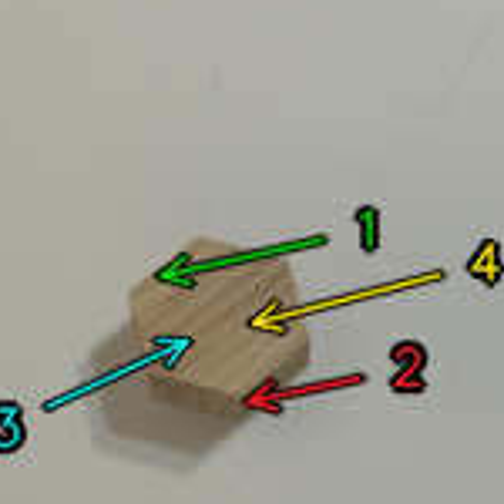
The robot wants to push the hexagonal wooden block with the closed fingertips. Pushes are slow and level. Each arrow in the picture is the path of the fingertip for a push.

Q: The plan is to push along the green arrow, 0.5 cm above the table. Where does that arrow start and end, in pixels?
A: From [323, 239] to [161, 276]

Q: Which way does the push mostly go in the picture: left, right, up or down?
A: left

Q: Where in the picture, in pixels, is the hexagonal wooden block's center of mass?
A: [219, 328]

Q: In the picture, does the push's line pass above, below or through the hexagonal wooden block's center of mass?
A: Above it

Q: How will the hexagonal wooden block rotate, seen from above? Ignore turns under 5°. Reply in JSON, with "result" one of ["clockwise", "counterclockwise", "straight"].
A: {"result": "counterclockwise"}
